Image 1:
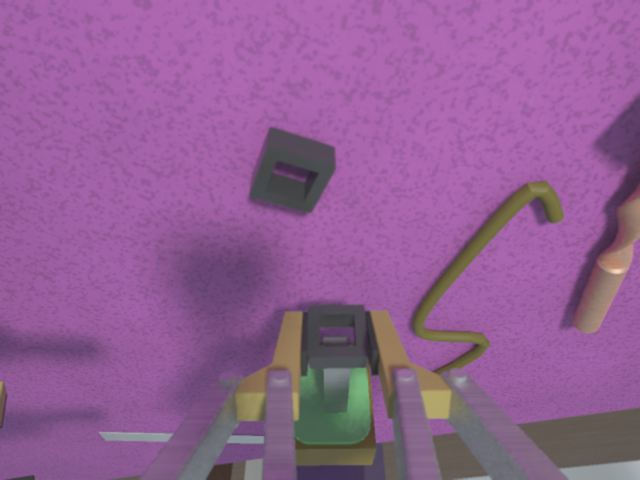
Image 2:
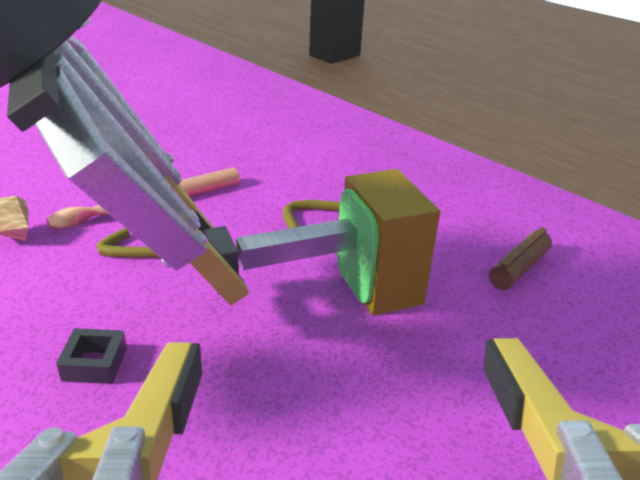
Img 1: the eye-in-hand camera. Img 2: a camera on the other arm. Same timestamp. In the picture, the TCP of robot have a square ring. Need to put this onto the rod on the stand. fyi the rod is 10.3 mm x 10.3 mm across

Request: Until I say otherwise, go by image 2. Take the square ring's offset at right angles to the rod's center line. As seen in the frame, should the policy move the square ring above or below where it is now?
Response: Above

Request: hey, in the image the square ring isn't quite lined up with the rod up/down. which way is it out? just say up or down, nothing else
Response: down

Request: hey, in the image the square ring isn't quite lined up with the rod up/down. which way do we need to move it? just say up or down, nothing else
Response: up

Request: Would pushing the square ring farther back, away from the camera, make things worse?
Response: Yes
